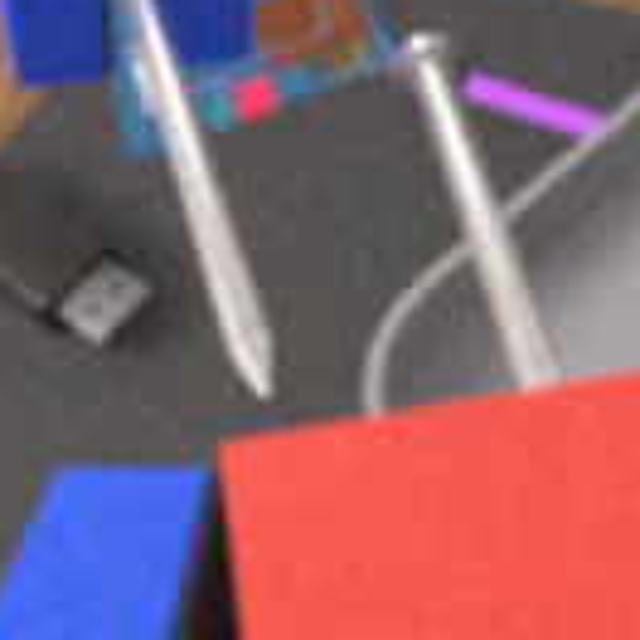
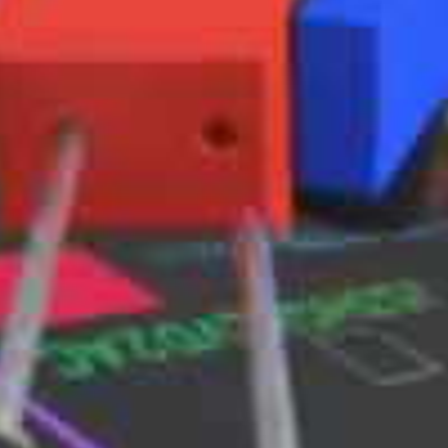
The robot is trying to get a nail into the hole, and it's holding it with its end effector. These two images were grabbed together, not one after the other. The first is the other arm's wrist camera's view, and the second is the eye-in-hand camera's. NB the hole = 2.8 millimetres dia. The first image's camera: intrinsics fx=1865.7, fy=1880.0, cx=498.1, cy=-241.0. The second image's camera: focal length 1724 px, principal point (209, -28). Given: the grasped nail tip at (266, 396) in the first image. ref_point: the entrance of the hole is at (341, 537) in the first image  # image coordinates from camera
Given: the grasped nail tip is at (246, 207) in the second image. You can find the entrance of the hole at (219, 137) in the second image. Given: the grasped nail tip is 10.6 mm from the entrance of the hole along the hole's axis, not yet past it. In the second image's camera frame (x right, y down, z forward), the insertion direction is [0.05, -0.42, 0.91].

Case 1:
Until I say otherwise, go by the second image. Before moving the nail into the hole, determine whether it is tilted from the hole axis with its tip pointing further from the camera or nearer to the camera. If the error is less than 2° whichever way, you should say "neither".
neither

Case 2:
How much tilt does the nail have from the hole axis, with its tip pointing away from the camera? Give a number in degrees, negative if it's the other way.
0

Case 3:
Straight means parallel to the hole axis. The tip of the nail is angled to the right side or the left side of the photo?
It is angled to the left side.

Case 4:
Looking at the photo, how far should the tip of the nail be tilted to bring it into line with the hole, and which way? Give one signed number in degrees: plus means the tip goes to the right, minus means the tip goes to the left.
6°
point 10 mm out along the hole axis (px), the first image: (313, 395)
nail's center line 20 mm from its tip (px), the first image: (199, 186)
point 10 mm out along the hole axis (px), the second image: (213, 203)
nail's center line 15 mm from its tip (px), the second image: (261, 329)
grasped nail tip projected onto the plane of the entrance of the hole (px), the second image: (250, 137)
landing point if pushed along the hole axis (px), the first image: (291, 546)

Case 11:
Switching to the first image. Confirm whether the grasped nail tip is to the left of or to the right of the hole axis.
left

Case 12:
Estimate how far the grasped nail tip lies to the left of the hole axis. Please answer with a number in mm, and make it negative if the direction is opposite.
2
